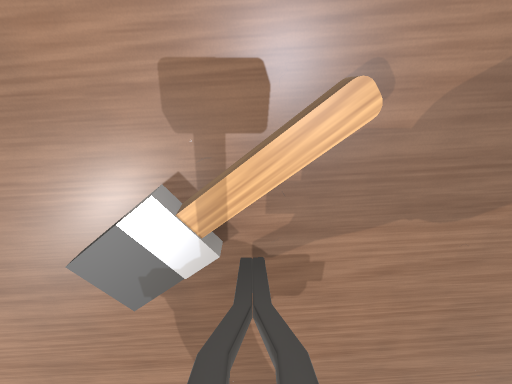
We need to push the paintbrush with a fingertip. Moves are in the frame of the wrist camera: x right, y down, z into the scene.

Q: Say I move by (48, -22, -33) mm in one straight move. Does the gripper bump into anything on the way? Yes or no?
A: No

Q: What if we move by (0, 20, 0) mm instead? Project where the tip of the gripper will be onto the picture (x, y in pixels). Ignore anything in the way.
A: (252, 299)
